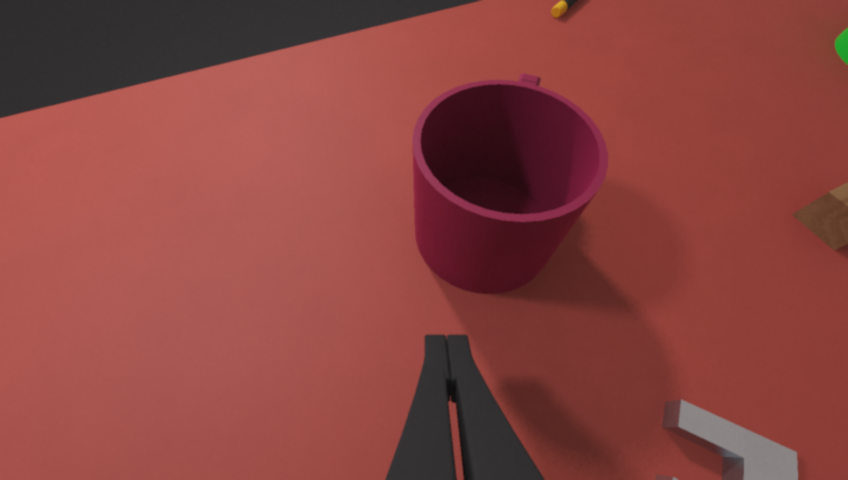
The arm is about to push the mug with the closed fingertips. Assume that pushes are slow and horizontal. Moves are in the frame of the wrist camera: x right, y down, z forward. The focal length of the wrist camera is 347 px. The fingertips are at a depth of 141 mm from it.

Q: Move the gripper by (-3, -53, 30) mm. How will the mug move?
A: It slides, and turns clockwise by about 10° (seen from above).

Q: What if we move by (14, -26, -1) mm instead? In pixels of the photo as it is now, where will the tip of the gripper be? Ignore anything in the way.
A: (481, 282)

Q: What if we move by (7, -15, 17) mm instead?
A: (458, 300)

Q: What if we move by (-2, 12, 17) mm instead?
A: (439, 360)
